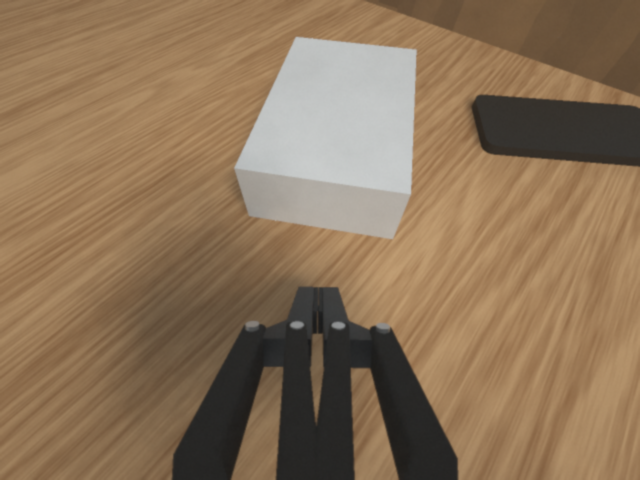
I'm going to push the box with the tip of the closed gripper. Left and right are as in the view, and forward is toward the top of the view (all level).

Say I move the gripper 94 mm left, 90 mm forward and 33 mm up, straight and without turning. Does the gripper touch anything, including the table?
No.

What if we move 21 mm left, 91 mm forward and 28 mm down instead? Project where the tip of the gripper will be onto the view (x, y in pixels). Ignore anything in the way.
(289, 191)

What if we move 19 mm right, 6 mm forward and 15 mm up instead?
(359, 273)

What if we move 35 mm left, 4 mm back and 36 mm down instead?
(256, 326)

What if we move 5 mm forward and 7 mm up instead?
(318, 282)

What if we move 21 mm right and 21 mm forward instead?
(358, 259)

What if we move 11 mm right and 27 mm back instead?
(341, 354)

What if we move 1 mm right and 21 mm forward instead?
(319, 259)
